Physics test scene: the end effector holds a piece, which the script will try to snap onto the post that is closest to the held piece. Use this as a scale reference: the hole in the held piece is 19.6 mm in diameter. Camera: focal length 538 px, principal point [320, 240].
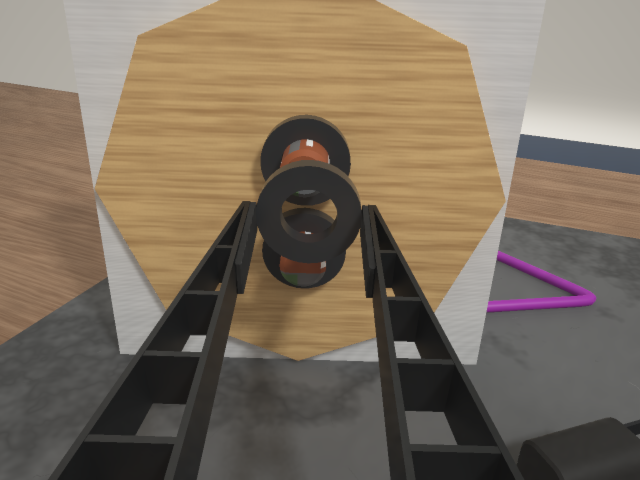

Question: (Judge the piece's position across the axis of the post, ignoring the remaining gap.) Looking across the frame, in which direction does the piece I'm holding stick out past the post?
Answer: To the right.

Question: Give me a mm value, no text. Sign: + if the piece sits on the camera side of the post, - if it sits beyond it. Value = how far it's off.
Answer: -6
